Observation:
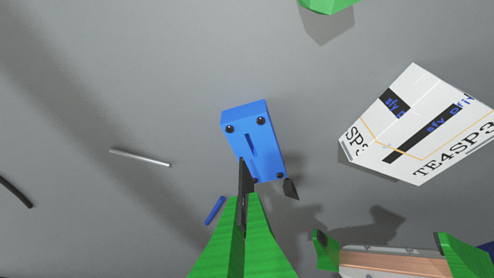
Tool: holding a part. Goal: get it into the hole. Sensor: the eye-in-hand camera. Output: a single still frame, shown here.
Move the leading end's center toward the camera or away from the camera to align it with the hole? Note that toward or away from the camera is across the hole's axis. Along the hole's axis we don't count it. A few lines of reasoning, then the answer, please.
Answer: Leading end at [247, 168], hole at [251, 145]
Gap along the axis ≈ 28.3 mm
Pushed straight in, it lands at [246, 140]
Its miss has a component of 5.6 px toward the camera
Scale that way ≈ 0.98 px/mm
Offset = 5.6 / 0.98 = 5.7 mm
So: away
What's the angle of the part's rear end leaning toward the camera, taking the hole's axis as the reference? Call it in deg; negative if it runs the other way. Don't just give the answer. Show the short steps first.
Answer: If it were straight, the part would be seen about 49° from end-on
It's seen about 49° from end-on
Its rear end leans 49 - 49 = 0°
So: 0
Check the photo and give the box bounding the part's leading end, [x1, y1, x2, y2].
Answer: [239, 156, 253, 180]
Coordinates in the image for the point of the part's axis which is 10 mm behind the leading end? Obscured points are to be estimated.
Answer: [247, 181]
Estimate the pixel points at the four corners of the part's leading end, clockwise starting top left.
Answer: [239, 156], [242, 156], [253, 179], [251, 180]
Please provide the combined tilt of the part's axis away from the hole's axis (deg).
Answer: 0
